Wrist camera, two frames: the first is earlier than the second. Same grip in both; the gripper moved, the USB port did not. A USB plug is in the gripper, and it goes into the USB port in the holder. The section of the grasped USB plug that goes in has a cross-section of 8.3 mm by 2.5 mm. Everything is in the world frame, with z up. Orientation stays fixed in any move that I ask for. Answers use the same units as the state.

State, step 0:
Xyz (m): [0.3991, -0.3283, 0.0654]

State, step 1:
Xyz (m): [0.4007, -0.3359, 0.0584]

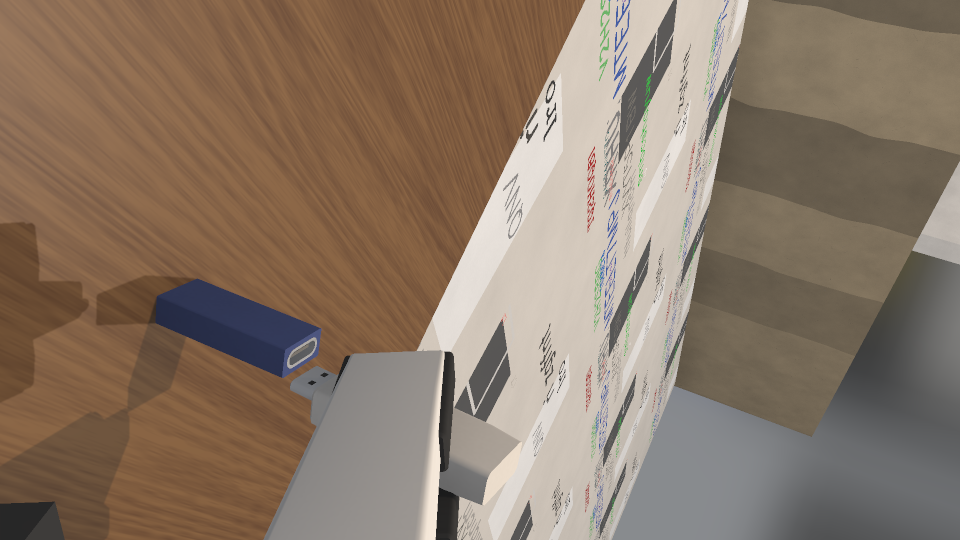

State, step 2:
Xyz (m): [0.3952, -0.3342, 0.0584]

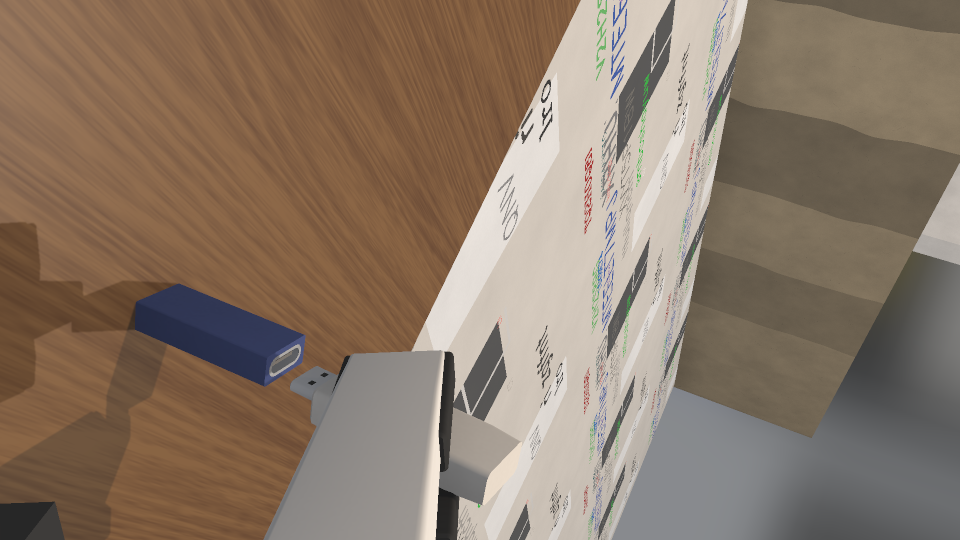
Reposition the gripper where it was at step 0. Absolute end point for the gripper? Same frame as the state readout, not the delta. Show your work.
Now at [0.3952, -0.3342, 0.0584]
Move by [0.0039, 0.0059, 0.0070]
x: 0.3952 + 0.0039 = 0.3991
y: -0.3342 + 0.0059 = -0.3283
z: 0.0584 + 0.0070 = 0.0654
Answer: [0.3991, -0.3283, 0.0654]

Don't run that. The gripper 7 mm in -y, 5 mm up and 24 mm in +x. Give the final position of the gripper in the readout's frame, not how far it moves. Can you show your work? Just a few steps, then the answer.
Now at [0.3952, -0.3342, 0.0584]
Move by [0.0240, -0.0070, 0.0050]
x: 0.3952 + 0.0240 = 0.4192
y: -0.3342 - 0.0070 = -0.3412
z: 0.0584 + 0.0050 = 0.0634
Answer: [0.4192, -0.3412, 0.0634]
